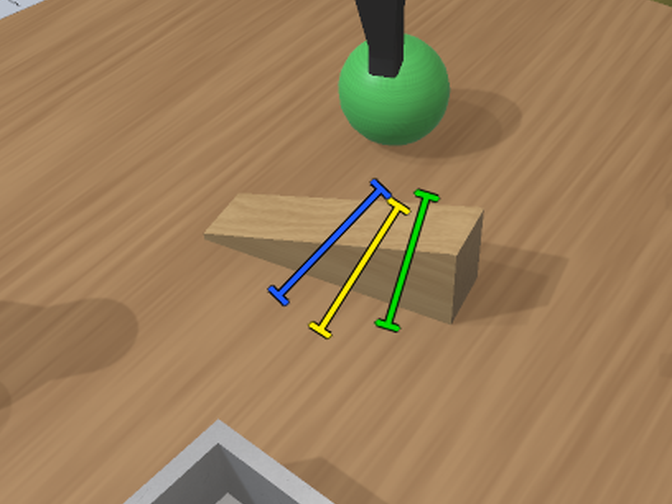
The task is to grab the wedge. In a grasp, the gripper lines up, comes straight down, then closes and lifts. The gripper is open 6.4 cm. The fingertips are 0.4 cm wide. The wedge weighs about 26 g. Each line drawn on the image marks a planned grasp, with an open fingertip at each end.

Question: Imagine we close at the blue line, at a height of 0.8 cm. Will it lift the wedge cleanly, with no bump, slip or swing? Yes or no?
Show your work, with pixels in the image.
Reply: Open fingertips: [278, 295] and [380, 188]
Way in: clear.
The fingers overlap it by 1.1 cm from their tips.
Width at the pads: 2.4 cm
Once gripped, the pads press on it about 5° from head-on.
Weight: about 26 g
Center of mass: [372, 247], 1.6 cm horizontally from the middle of where it's gripped
The pads can hold that.
Answer: Yes
